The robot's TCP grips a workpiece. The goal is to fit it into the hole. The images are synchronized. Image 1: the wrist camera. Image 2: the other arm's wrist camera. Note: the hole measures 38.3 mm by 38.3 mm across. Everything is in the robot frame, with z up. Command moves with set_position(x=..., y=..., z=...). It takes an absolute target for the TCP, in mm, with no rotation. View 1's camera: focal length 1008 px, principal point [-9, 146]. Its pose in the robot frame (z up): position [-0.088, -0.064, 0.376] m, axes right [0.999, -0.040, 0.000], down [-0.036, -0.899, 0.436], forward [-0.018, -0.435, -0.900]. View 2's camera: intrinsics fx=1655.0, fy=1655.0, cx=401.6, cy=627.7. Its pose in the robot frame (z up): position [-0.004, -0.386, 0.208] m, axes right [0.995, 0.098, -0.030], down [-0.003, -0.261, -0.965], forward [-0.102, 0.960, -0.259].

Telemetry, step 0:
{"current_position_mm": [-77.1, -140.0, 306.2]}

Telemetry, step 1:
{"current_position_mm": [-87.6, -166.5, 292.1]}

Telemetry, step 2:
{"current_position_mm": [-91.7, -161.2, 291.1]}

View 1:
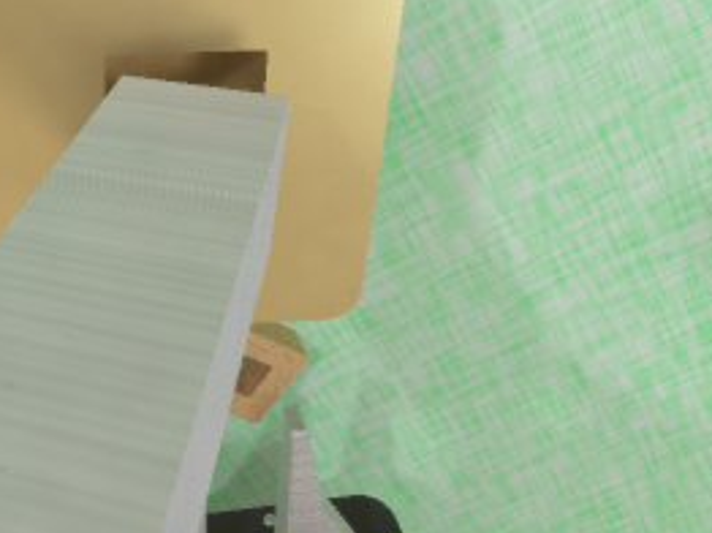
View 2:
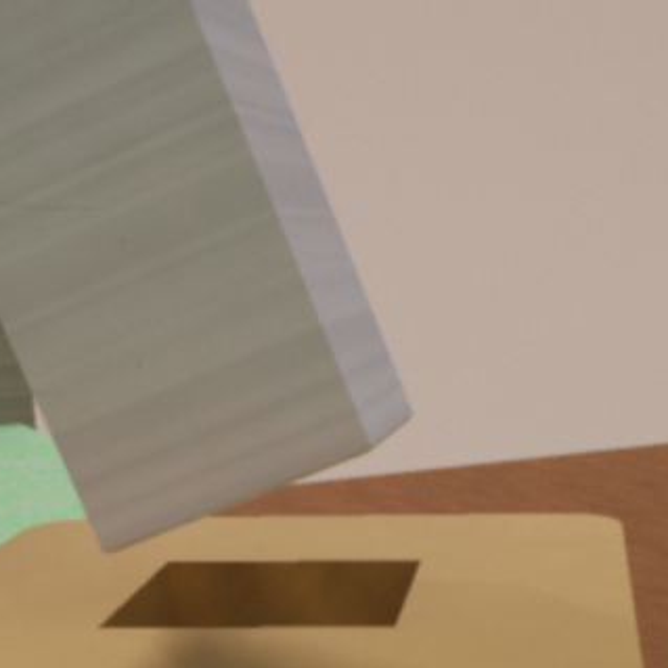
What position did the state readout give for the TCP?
[-91.7, -161.2, 291.1]
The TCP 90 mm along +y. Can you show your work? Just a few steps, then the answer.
Now at [-91.7, -161.2, 291.1]
Move by [0.0, 90.0, 0.0]
x: -91.7 + 0.0 = -91.7
y: -161.2 + 90.0 = -71.2
z: 291.1 + 0.0 = 291.1
Answer: set_position(x=-91.7, y=-71.2, z=291.1)
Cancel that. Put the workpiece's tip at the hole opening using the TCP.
set_position(x=-92.5, y=-159.7, z=275.8)
